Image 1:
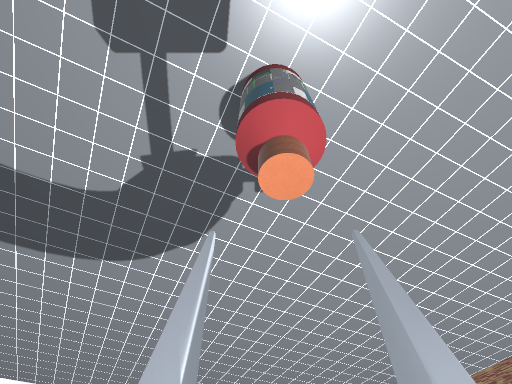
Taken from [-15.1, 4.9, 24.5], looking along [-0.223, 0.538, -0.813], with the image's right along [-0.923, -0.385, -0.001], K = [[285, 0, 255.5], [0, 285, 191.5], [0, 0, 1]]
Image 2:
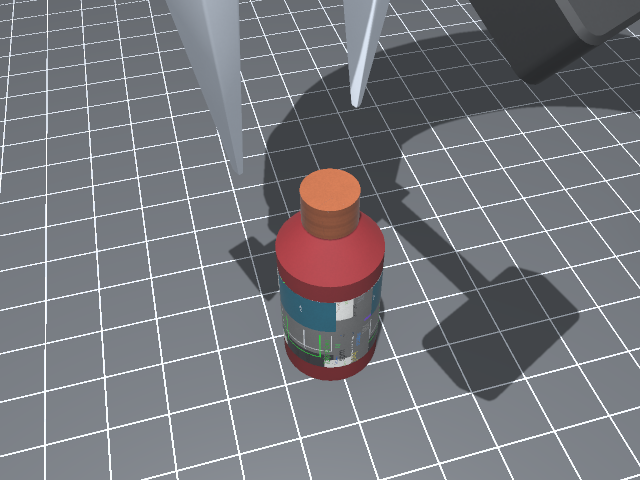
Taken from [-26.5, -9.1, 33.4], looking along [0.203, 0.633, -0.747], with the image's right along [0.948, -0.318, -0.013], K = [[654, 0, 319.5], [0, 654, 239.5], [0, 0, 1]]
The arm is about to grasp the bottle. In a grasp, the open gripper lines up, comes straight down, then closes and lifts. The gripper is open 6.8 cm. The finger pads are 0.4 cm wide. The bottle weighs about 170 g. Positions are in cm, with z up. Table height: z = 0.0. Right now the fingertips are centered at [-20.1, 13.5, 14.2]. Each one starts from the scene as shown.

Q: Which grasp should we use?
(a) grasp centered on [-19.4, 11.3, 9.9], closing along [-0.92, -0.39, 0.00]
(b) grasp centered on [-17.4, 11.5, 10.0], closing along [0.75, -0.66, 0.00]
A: (a)

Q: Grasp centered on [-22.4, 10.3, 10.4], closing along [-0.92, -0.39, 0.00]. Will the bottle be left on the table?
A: Yes.

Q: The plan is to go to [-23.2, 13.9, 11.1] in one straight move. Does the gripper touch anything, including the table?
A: No

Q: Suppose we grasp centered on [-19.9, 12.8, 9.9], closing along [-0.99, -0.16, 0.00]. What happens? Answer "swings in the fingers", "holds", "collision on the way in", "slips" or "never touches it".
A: slips

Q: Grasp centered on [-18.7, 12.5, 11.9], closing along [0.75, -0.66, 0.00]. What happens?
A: It slips out as the fingers close.

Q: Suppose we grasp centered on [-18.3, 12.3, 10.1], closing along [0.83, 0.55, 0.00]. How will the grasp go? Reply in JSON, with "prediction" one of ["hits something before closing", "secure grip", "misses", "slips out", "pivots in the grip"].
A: {"prediction": "secure grip"}

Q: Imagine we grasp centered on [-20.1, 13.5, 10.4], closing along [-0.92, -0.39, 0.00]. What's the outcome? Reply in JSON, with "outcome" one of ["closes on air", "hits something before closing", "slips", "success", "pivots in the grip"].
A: {"outcome": "closes on air"}

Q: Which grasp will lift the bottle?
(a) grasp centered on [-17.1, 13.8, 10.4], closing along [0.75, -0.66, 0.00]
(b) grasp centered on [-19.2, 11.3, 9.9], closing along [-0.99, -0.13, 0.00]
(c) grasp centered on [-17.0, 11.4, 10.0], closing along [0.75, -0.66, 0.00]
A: (b)
